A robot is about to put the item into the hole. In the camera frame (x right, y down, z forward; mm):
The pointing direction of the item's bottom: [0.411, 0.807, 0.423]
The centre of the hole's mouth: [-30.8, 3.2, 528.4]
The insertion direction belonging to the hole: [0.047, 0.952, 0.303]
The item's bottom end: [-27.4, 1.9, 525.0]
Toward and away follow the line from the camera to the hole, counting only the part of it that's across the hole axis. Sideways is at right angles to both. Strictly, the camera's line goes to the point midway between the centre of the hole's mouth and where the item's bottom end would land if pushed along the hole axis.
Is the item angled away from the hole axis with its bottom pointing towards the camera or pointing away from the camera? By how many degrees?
8 degrees away
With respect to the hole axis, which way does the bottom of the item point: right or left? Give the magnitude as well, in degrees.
22 degrees right
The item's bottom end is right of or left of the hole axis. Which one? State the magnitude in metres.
0.0034 m right
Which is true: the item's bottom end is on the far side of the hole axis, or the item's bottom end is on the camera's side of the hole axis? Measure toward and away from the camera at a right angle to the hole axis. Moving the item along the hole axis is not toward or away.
camera's side
